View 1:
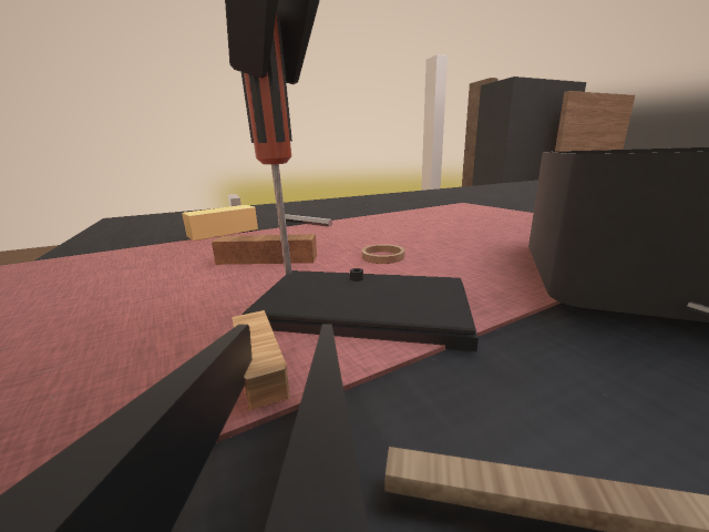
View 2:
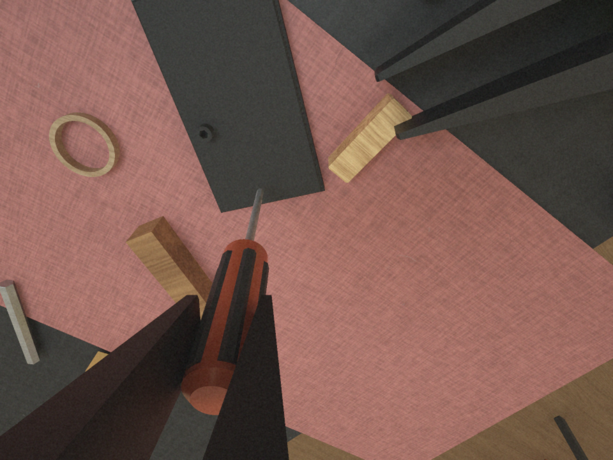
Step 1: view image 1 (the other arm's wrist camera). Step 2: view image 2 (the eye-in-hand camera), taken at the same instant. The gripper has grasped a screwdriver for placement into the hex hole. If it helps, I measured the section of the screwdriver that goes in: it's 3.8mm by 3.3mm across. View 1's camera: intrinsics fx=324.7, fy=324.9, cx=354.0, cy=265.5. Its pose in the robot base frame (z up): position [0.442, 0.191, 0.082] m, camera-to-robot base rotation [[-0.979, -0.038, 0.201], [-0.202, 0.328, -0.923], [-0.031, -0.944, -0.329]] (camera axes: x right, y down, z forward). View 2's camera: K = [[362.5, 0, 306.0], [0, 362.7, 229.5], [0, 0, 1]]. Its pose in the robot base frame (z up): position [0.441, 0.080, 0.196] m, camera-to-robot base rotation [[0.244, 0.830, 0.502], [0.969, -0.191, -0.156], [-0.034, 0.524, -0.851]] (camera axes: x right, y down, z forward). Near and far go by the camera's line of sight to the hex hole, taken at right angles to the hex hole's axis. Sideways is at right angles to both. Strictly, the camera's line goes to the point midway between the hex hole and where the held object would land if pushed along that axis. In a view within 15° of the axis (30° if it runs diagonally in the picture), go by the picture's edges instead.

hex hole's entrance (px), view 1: (356, 270)
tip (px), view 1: (288, 273)
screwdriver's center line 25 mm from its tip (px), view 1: (283, 231)
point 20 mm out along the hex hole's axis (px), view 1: (355, 238)
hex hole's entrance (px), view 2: (203, 134)
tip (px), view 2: (260, 191)
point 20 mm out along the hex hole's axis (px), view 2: (191, 147)
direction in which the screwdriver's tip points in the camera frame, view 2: [-0.02, -0.51, 0.86]
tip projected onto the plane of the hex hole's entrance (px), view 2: (261, 188)
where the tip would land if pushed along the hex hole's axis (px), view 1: (289, 279)

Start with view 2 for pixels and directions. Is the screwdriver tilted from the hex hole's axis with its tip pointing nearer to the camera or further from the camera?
further

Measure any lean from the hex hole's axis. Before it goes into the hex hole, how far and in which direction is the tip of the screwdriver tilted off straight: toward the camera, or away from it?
2° away from the camera

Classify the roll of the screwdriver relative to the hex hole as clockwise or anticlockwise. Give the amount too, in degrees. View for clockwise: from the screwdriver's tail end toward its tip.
Hard to tell from this view: probably between 25° clockwise and 9° anticlockwise. A closer look or another angle would help.

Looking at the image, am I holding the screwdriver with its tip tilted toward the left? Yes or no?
Yes

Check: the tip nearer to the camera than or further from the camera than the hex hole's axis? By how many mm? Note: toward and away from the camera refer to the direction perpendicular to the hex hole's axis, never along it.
10.1 mm further

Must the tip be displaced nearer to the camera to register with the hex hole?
yes
